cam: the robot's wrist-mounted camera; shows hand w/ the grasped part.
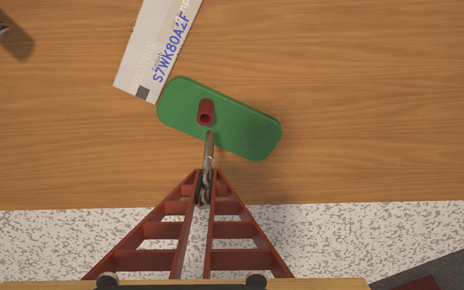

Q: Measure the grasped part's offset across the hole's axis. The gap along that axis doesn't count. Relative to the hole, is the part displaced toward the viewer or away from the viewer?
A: Away from the viewer
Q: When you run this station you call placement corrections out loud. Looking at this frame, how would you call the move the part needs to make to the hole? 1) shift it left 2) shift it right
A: 1
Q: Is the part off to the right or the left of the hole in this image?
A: The right
